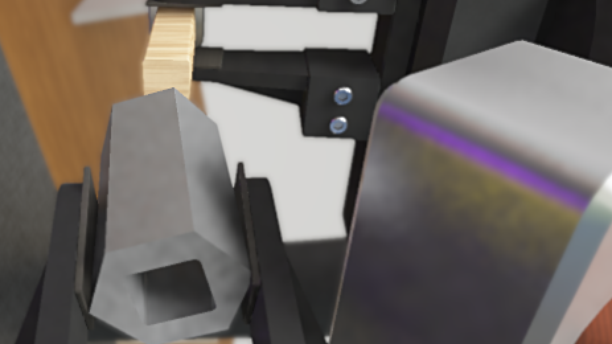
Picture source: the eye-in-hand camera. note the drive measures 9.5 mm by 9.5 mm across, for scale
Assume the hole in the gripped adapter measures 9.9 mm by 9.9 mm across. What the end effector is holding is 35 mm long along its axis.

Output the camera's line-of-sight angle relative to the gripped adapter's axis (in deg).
34 degrees
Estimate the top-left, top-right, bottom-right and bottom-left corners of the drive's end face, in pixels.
(142, 59), (189, 60), (189, 102), (144, 101)
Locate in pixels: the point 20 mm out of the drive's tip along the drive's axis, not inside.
(157, 130)
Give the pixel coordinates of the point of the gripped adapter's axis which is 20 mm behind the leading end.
(164, 213)
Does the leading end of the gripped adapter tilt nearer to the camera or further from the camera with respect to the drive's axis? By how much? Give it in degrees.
nearer, 1 degree
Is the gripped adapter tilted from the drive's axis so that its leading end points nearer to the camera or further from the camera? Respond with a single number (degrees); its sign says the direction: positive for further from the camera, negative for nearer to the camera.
-1
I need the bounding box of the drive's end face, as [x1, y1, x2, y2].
[142, 59, 189, 102]
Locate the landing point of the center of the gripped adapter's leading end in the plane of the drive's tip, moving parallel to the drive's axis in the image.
(166, 92)
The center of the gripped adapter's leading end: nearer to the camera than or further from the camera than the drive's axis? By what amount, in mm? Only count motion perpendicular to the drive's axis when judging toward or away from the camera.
further, 2.4 mm
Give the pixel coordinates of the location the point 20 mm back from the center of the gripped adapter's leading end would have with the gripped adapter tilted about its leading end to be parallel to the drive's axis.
(146, 208)
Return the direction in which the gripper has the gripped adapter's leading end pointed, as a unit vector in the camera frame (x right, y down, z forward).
[-0.06, -0.56, 0.83]
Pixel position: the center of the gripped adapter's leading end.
(158, 138)
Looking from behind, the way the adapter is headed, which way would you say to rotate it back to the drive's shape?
Clockwise.
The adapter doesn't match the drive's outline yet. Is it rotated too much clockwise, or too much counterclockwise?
It's rotated too much counterclockwise.
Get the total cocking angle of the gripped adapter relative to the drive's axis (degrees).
8 degrees
